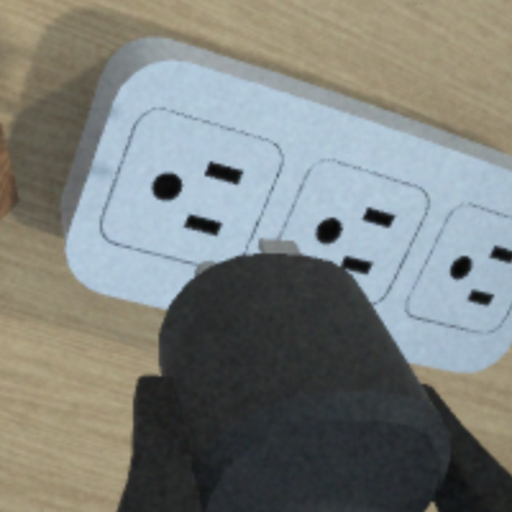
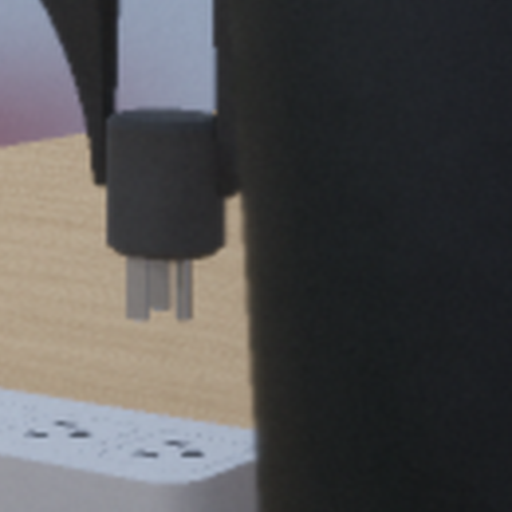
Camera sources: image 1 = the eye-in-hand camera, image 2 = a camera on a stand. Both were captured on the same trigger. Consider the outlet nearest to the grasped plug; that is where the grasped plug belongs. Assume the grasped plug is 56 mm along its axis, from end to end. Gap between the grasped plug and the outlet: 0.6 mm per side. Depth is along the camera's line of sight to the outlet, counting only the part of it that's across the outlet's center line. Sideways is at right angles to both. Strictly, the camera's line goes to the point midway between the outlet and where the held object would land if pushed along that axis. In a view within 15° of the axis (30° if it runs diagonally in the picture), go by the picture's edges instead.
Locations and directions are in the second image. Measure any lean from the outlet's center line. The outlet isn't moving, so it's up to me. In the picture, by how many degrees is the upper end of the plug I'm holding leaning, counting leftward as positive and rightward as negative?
-2.6°
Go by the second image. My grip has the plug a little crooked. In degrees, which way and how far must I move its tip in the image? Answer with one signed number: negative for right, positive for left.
-2.6°
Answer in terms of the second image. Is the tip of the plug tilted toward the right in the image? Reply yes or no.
no
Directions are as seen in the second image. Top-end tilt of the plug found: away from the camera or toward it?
The top end is tilted 1.7° toward the camera.
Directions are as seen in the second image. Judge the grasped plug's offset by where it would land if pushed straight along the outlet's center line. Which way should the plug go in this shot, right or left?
It should go right.
